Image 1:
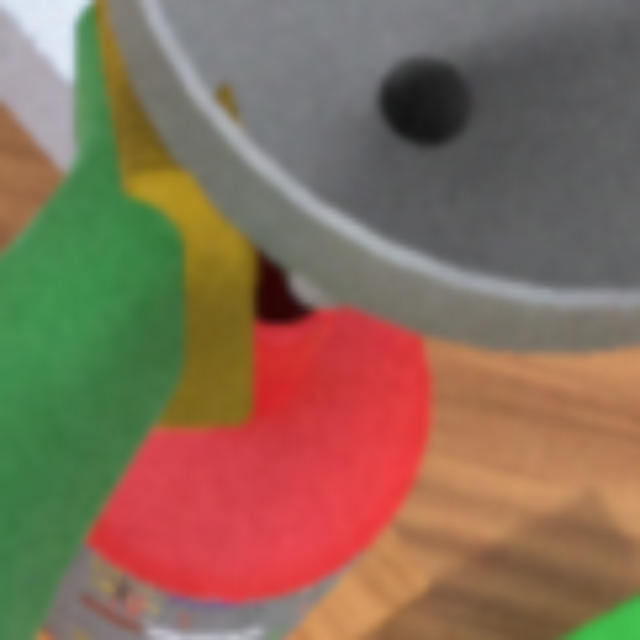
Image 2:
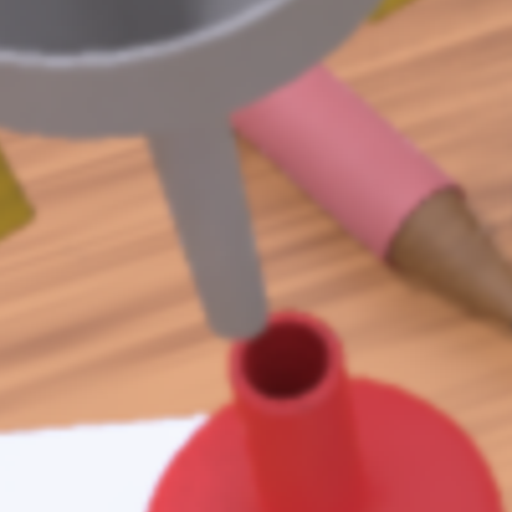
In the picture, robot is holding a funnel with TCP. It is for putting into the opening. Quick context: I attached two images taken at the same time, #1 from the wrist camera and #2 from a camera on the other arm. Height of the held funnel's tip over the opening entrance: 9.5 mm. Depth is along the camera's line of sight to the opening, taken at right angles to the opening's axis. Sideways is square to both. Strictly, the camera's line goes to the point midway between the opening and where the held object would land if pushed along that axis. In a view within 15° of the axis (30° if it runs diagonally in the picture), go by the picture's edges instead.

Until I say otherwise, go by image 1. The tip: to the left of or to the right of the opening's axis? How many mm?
Right, 4 mm
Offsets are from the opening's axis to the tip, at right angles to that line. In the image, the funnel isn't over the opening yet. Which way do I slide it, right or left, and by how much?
Left, 4 mm
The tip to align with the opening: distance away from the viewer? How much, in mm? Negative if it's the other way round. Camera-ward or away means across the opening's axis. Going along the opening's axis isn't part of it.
1
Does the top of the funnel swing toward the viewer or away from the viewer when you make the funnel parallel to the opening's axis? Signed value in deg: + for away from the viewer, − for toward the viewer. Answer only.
-1
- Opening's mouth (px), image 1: (276, 273)
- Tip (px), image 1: (326, 272)
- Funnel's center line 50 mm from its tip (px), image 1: (445, 65)
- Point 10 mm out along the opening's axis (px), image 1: (290, 241)
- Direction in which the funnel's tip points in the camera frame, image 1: [-0.04, 0.36, 0.93]
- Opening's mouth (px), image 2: (285, 360)
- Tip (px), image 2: (237, 312)
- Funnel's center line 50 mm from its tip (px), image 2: (161, 30)
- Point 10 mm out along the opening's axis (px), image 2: (275, 312)
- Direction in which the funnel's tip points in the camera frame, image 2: [0.00, 0.51, 0.86]
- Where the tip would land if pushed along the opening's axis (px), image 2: (248, 357)
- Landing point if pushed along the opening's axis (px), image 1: (311, 301)
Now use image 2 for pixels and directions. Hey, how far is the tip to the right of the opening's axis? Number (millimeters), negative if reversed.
-4
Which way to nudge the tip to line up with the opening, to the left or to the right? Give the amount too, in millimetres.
Right, 4 mm
